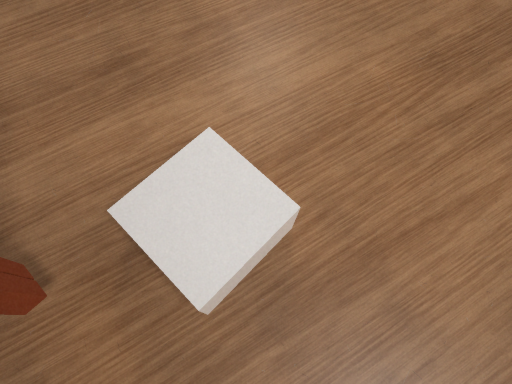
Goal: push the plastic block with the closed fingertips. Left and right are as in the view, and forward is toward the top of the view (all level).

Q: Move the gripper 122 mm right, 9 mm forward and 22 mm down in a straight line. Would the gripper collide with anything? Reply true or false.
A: true
